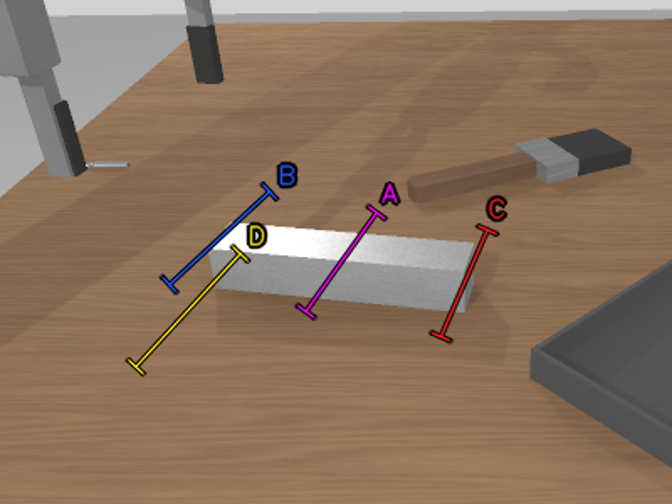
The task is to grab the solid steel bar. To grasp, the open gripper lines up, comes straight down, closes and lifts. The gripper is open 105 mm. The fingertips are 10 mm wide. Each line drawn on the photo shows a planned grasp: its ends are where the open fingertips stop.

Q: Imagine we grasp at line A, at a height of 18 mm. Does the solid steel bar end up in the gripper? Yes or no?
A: Yes
